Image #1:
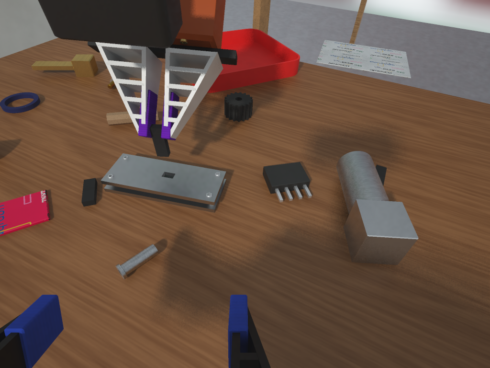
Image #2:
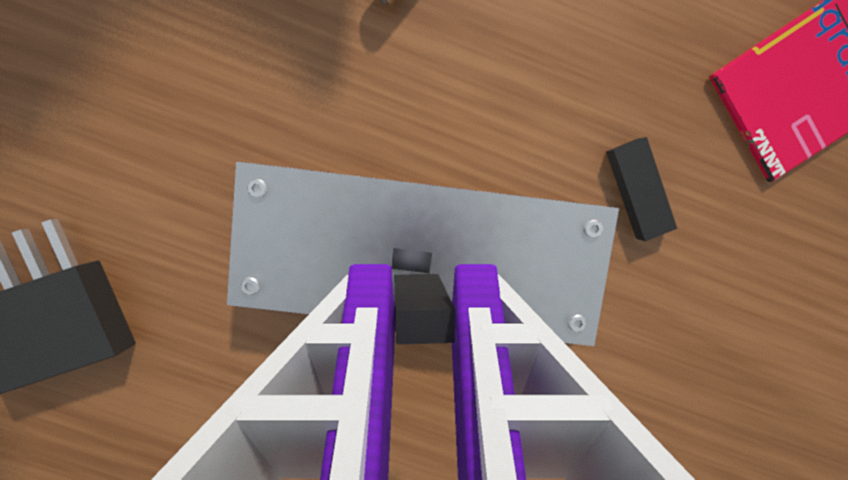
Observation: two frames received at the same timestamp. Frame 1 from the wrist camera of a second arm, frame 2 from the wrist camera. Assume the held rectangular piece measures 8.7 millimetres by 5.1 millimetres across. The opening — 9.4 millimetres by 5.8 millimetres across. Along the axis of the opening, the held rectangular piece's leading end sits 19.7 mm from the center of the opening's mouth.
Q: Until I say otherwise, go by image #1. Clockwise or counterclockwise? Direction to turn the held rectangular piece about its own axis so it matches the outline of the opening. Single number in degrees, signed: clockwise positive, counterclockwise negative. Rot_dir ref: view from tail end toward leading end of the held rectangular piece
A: 6.9
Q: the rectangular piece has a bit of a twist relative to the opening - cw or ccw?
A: ccw
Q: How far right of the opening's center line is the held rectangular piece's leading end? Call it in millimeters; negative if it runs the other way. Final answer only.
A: -0.5
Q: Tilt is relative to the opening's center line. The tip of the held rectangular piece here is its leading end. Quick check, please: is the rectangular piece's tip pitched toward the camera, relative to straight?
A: Yes
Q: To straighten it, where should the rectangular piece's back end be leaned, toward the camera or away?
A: It should be leaned toward the camera.
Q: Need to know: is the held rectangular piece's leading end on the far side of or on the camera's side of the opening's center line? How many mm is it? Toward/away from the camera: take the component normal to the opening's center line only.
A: Far side, 1.7 mm
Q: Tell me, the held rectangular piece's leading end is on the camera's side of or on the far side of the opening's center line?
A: Far side
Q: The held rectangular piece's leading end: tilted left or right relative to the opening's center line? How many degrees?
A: Right, 2.8°
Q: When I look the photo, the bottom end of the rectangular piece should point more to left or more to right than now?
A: left
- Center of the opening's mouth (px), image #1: (168, 175)
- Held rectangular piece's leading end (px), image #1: (163, 154)
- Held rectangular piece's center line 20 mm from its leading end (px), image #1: (158, 132)
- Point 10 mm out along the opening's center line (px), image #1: (166, 165)
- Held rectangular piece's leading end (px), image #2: (416, 286)
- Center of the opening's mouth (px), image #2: (411, 262)
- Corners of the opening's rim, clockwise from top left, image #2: (393, 248), (432, 252), (429, 276), (390, 271)
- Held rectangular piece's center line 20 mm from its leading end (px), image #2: (423, 316)
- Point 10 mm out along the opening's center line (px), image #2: (411, 270)
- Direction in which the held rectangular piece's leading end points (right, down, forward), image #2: [-0.07, -0.15, 0.99]
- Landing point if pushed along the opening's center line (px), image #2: (416, 267)
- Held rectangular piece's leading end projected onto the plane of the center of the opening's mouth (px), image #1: (167, 173)
